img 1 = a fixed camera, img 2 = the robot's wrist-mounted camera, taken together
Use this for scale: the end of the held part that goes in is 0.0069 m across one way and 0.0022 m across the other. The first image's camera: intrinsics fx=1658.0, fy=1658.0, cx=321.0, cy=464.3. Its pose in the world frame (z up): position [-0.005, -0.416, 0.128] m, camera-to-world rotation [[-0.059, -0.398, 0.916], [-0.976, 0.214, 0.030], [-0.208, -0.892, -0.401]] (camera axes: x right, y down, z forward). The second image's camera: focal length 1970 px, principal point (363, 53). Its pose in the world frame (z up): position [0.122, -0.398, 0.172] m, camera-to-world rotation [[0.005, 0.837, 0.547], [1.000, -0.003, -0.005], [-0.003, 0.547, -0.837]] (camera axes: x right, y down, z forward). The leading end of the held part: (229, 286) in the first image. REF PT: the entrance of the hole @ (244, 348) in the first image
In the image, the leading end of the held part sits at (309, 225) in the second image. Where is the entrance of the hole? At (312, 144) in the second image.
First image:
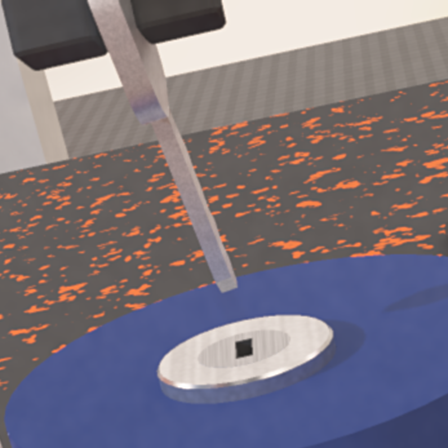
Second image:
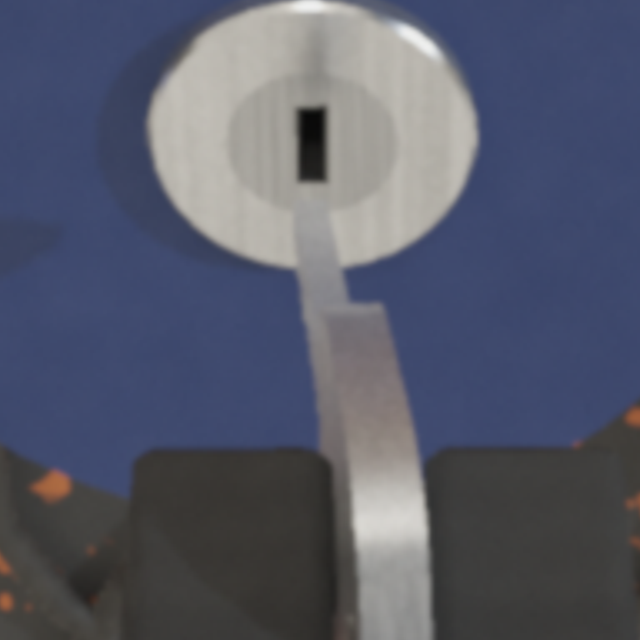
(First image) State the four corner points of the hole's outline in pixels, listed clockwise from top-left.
(235, 341), (252, 338), (253, 355), (235, 359)
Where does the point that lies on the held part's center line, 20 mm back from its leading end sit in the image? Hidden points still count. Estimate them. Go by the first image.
(177, 155)
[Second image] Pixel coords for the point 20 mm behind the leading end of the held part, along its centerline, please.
(335, 371)
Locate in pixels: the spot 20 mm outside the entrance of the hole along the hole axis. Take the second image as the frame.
(304, 323)
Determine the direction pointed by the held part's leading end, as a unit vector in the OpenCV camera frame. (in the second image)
[-0.11, -0.36, 0.93]
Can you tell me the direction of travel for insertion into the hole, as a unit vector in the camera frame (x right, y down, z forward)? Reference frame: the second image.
[0.00, -0.55, 0.84]
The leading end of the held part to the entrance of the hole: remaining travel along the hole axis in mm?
9 mm
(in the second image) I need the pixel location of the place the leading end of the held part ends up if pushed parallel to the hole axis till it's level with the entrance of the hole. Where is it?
(312, 152)
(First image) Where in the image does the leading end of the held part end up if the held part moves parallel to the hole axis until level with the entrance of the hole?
(244, 346)
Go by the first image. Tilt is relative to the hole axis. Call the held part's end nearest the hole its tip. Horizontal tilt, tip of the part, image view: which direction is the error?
Right
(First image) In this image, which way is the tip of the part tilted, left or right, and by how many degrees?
Right, 7.0 degrees
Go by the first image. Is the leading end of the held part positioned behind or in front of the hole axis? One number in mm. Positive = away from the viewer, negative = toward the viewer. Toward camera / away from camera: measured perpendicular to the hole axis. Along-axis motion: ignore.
1
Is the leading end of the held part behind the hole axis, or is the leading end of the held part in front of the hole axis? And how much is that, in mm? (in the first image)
1 mm behind
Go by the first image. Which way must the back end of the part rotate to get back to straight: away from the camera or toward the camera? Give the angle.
Away from the camera, 11.2°
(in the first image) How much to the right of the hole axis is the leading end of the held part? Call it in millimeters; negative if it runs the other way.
0
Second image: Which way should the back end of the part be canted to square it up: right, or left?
It should be canted left.
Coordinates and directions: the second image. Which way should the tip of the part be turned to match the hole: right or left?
Right
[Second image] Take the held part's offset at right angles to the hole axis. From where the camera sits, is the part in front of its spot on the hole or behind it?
behind
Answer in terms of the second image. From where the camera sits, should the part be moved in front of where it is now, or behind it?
in front
